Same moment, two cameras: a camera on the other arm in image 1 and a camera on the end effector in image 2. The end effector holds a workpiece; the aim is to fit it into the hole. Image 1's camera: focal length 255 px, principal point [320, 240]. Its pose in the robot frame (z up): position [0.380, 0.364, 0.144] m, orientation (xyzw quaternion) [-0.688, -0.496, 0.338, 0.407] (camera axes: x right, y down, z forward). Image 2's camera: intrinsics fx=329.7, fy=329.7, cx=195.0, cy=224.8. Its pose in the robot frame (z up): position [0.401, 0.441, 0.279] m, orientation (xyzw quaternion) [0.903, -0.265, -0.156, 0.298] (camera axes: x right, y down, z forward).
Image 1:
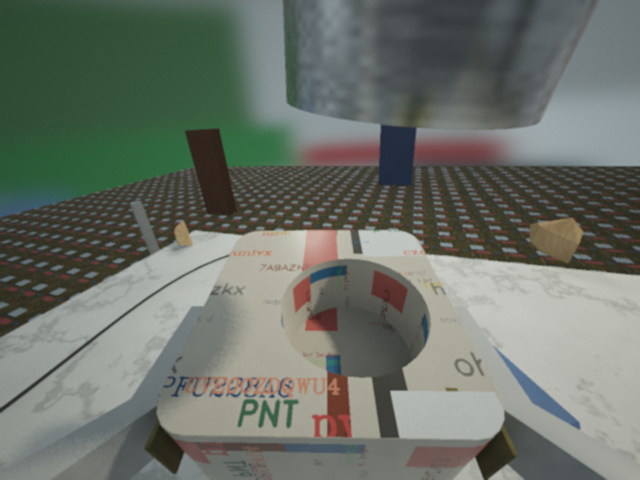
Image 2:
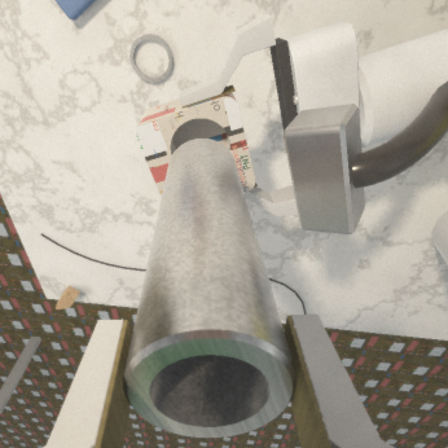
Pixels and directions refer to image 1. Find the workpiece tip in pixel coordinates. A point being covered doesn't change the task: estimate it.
[401, 104]

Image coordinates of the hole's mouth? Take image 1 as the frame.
[353, 304]

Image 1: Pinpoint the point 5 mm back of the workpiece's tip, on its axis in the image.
[410, 60]

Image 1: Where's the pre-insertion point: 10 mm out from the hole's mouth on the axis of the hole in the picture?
[355, 272]

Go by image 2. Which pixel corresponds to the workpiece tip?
[202, 172]

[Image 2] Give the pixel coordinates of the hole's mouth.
[200, 148]

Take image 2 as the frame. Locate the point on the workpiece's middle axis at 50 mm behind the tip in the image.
[203, 227]

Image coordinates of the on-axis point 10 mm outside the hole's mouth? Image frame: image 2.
[200, 155]

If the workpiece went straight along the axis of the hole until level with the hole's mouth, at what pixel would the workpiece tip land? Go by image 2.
[200, 140]

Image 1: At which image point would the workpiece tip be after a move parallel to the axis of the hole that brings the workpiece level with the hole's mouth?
[372, 309]

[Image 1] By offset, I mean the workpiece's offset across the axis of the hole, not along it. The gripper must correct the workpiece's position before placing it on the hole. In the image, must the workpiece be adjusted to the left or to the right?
To the left

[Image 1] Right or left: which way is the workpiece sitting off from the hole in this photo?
right

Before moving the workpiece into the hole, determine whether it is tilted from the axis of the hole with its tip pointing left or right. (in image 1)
left

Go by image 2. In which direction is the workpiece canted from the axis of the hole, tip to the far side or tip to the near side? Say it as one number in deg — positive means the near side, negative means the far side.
-3

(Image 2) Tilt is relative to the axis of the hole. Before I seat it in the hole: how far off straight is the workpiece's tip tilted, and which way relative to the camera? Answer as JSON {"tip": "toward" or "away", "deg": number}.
{"tip": "away", "deg": 3}
